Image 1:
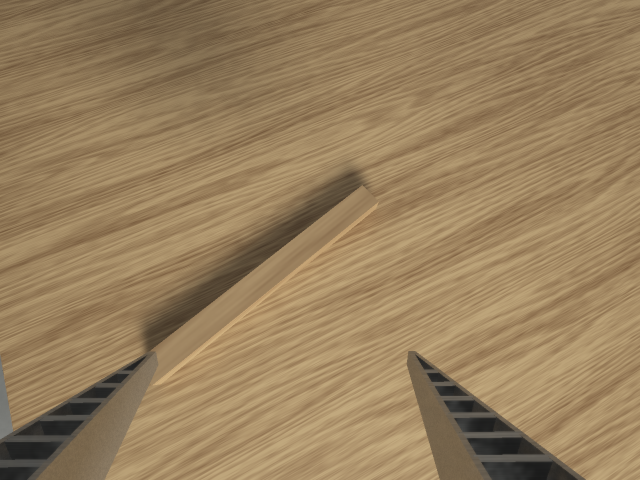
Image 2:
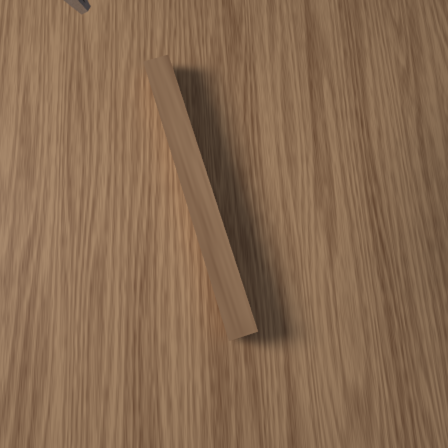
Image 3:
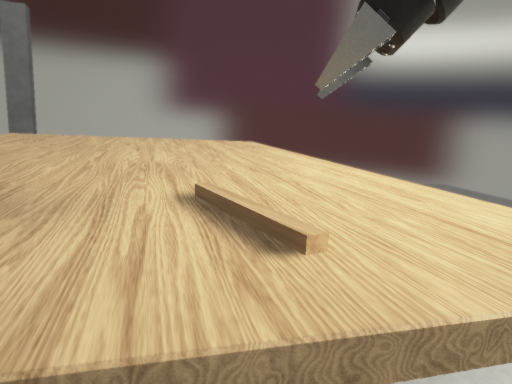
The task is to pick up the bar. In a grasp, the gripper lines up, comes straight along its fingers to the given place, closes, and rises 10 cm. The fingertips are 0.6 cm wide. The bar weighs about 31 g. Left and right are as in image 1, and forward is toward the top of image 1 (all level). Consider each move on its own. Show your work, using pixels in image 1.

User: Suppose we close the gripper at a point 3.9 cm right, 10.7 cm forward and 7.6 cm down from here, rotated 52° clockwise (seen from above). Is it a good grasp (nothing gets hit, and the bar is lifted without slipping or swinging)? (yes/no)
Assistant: Open fingertips: (312, 150) and (397, 246)
Their height above the table: 3.7 cm
Way in: clear.
Between the pads: nothing. They close 2.8 cm short of it.
Answer: no

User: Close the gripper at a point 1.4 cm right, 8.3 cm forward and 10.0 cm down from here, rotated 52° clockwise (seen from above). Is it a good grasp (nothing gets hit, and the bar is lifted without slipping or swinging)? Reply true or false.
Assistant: Open fingertips: (279, 194) and (356, 289)
Their height above the table: 1.3 cm
Way in: clear.
The fingers overlap it by 0.4 cm from their tips.
Width at the pads: 1.8 cm
Once gripped, the pads press on it head-on.
Weight: about 31 g
Center of mass: (269, 276)
The pads can hold that.
Answer: true

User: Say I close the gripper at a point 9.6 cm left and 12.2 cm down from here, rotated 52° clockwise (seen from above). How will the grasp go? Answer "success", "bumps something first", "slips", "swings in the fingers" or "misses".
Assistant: Open fingertips: (129, 306) and (195, 417)
Their height above the table: -1.0 cm
Way in: a finger hits the table at (174, 432).
Answer: bumps something first

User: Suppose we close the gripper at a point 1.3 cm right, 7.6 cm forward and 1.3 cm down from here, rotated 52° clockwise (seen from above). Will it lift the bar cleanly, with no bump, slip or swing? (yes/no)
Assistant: Open fingertips: (263, 130) and (381, 268)
Their height above the table: 10.0 cm
Way in: clear.
Between the pads: nothing. They close 13.1 cm to the side of it.
Answer: no
